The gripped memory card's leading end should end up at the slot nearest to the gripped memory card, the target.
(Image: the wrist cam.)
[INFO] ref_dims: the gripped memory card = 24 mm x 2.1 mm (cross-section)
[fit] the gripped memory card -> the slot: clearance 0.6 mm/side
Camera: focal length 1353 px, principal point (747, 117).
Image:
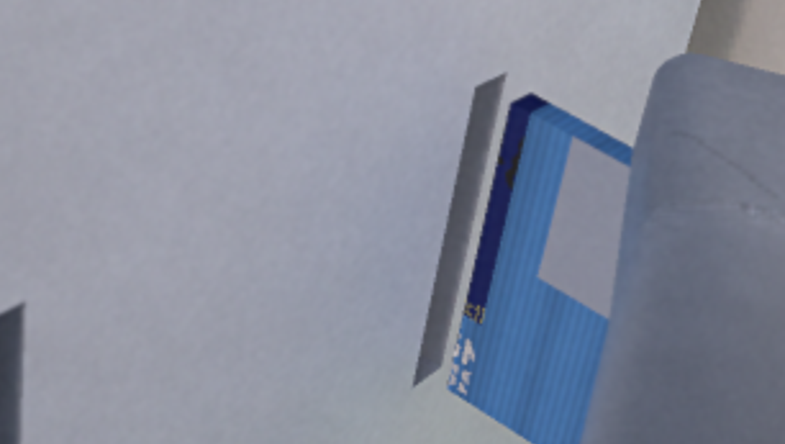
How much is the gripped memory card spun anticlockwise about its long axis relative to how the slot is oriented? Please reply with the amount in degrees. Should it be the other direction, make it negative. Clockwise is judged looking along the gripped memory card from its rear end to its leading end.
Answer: 0
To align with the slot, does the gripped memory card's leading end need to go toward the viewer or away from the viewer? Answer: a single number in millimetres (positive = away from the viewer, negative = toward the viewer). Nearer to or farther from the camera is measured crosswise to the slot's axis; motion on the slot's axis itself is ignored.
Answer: -0.2
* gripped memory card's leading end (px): (484, 247)
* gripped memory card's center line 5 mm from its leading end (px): (544, 282)
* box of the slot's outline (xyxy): [411, 71, 507, 388]
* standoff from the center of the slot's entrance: 2.0 mm
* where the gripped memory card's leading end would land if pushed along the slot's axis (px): (461, 233)
